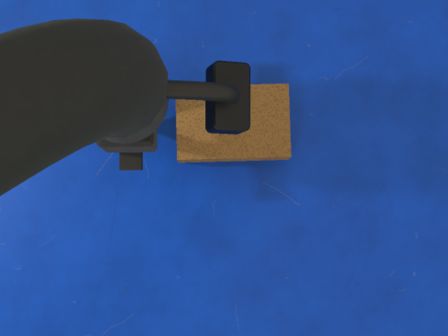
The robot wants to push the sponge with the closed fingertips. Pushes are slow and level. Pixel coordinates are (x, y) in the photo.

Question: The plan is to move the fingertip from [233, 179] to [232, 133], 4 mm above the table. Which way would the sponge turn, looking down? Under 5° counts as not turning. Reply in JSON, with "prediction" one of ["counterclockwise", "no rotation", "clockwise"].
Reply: {"prediction": "no rotation"}
